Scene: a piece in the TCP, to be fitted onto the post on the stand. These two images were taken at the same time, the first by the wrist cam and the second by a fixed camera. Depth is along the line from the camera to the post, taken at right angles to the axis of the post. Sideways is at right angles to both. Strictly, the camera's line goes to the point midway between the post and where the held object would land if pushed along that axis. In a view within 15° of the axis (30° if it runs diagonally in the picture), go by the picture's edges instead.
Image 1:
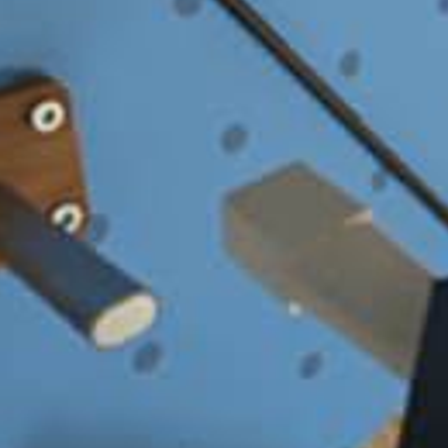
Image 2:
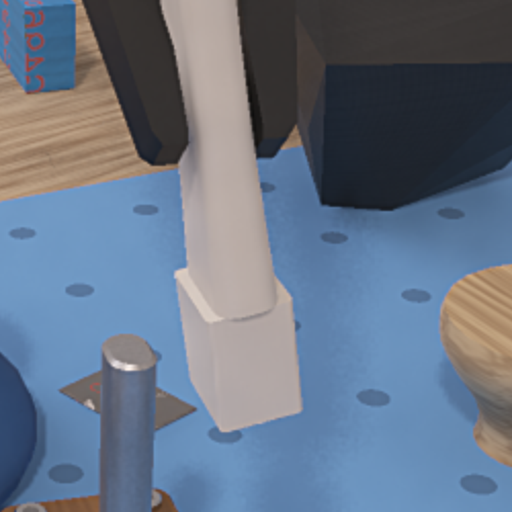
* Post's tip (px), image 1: (125, 320)
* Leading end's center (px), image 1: (261, 205)
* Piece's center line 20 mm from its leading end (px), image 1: (345, 270)
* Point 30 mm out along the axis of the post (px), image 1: (244, 417)
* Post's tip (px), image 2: (129, 348)
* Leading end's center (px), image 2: (245, 395)
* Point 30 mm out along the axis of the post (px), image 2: (134, 156)
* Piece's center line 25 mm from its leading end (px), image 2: (225, 231)
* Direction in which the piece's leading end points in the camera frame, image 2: [0.19, 0.81, 0.55]
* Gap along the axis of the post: 3.6 mm
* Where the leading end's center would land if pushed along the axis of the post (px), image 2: (243, 418)
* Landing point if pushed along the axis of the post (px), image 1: (247, 198)
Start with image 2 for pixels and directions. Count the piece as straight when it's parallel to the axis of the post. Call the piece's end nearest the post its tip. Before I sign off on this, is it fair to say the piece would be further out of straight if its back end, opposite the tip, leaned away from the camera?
No
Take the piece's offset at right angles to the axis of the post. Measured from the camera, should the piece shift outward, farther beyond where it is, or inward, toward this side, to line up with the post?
Outward
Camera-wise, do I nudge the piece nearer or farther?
farther
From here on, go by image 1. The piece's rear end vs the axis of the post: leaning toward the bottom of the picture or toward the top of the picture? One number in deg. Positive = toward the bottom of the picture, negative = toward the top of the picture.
+6
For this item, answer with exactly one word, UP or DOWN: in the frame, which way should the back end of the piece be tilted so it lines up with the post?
UP
